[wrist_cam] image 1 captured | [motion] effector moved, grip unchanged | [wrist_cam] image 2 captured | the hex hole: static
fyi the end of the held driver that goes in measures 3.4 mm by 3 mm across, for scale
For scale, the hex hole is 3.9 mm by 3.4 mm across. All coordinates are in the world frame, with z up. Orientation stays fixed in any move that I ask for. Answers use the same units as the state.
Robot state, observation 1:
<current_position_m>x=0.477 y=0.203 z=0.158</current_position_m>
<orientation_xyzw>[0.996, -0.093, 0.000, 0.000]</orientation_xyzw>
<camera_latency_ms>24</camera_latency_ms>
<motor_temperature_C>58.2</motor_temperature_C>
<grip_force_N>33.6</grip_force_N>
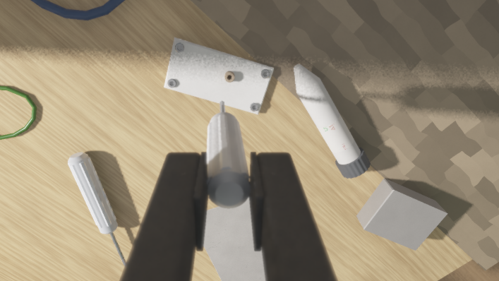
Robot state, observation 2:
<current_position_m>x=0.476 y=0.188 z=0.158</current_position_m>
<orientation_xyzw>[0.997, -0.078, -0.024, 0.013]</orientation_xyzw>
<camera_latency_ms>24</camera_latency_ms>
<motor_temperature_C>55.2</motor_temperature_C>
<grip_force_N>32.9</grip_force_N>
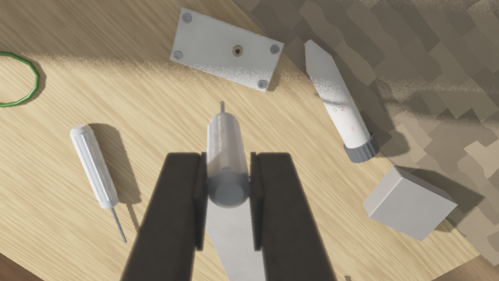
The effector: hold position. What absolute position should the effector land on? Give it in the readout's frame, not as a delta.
x=0.476 y=0.188 z=0.158
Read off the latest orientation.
[0.997, -0.078, -0.024, 0.013]
